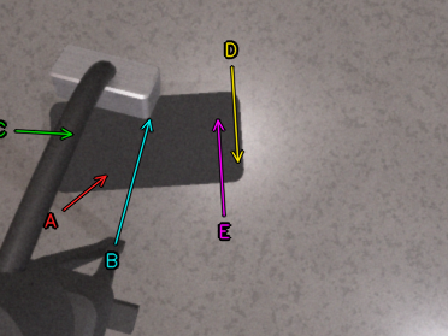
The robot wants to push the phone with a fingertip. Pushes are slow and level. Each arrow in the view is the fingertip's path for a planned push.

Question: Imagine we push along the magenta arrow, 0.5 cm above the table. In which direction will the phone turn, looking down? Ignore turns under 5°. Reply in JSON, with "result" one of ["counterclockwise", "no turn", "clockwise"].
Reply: {"result": "counterclockwise"}
